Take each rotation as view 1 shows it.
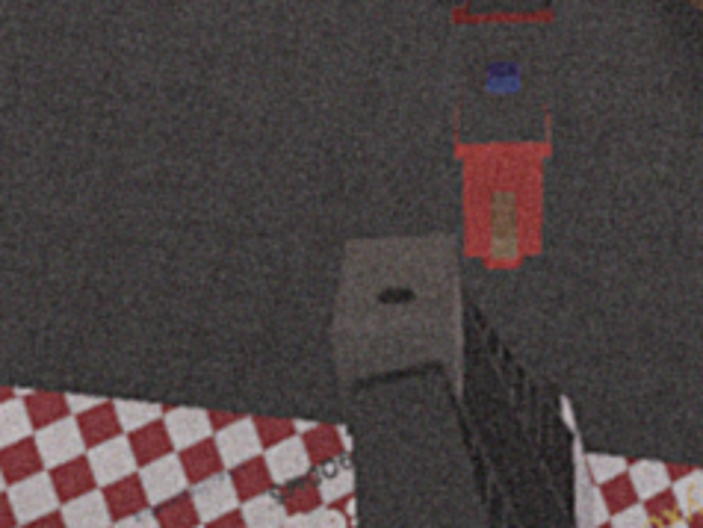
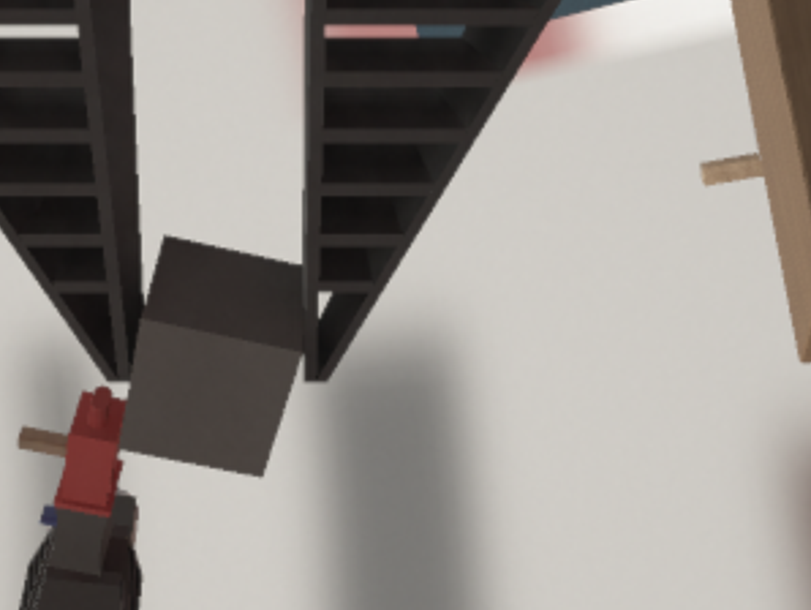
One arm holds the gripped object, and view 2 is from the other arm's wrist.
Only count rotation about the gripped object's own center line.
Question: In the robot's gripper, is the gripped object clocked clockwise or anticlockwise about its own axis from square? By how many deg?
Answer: Anticlockwise, 5°
